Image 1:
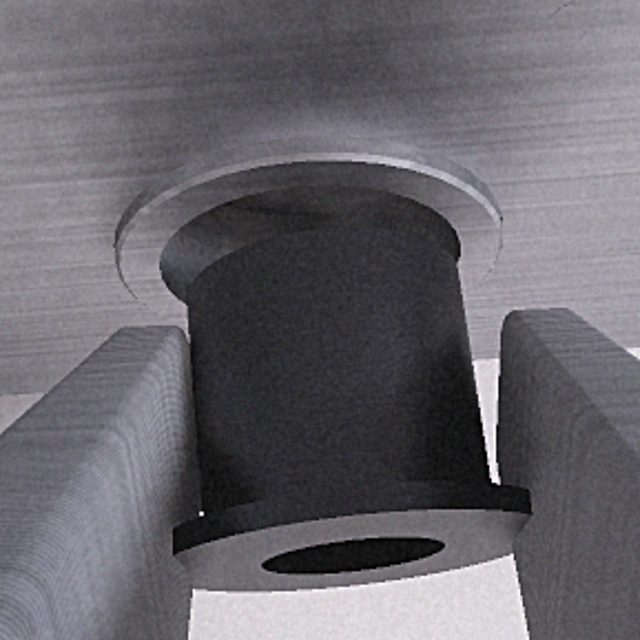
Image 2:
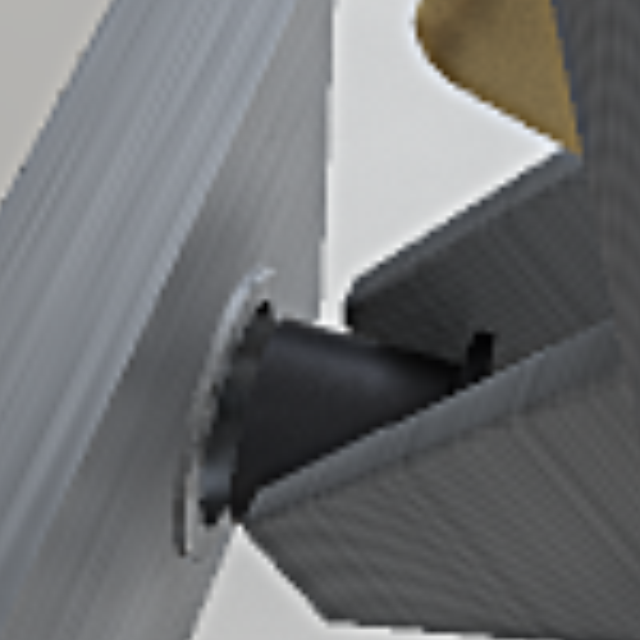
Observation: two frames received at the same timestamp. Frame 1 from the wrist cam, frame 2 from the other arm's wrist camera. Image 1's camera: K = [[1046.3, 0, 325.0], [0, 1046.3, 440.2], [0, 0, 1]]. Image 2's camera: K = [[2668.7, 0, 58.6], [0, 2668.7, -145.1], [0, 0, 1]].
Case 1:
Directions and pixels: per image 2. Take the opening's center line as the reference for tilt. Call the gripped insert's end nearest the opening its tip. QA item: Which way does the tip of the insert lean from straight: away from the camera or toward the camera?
The tip leans 3° toward the camera.

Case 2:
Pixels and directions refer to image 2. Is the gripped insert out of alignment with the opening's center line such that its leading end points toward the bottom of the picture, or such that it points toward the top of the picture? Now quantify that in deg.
down, 1 degree

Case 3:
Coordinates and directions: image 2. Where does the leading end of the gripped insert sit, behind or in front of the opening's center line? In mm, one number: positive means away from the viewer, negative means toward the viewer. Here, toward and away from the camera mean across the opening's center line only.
1.3

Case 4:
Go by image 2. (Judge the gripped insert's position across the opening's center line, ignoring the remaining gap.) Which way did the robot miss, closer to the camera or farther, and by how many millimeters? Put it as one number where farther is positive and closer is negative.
+1.3 mm
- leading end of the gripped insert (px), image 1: (322, 293)
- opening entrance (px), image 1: (310, 266)
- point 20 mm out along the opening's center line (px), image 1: (326, 486)
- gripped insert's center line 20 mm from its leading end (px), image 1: (348, 514)
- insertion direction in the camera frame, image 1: [-0.07, -0.95, 0.31]
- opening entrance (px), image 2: (238, 414)
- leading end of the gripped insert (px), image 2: (258, 419)
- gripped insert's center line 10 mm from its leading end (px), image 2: (344, 442)
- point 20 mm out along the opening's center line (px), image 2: (408, 464)
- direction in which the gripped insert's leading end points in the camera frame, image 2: [-0.94, -0.21, 0.25]
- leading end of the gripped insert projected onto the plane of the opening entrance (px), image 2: (240, 413)
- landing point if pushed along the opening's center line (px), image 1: (321, 271)

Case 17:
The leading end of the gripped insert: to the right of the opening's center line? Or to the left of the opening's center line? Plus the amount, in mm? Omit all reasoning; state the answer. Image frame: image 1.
right, 0.9 mm

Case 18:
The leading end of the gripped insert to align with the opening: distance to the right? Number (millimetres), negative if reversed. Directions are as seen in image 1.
-0.9
